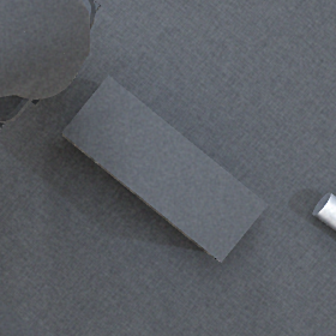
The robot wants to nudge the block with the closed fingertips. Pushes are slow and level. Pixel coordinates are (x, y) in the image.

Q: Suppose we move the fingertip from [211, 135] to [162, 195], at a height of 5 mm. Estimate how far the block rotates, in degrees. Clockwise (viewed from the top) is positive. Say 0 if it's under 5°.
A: 31
